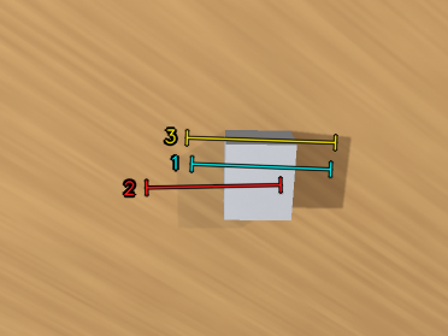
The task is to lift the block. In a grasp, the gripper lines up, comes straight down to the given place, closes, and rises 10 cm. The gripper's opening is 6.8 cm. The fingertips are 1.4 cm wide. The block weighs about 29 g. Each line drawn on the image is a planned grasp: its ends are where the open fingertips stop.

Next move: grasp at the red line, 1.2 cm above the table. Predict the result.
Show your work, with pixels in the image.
Open fingertips: (146, 187) and (280, 185)
Way in: a finger hits the block at (282, 207).
Answer: A finger hits the block on the way in.
